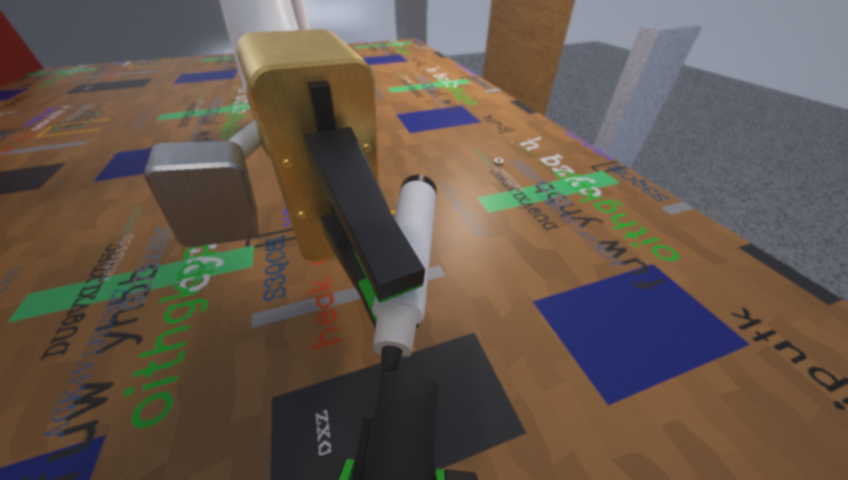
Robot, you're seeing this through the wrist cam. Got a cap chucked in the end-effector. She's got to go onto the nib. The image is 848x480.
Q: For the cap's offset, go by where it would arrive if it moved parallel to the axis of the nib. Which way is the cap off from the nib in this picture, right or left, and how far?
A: Right, 7 mm
